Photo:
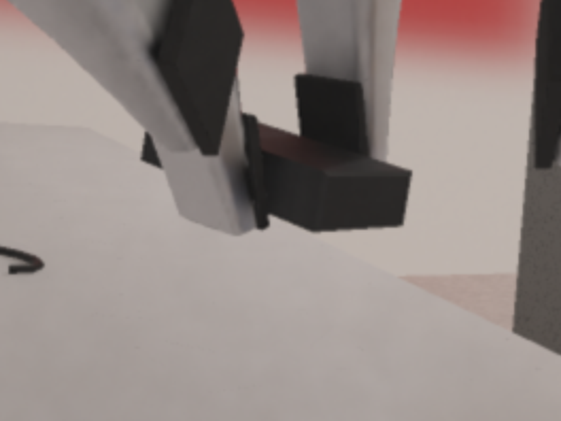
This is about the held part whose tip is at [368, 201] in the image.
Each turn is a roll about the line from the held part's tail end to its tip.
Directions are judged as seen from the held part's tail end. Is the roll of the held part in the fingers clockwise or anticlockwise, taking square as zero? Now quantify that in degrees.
16.9° anticlockwise

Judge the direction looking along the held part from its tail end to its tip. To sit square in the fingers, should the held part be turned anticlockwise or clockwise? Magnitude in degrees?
16.9° clockwise

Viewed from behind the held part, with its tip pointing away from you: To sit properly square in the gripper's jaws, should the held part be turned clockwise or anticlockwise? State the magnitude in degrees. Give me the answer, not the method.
16.9° clockwise

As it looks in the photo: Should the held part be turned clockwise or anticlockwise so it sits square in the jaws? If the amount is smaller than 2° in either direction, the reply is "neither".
anticlockwise
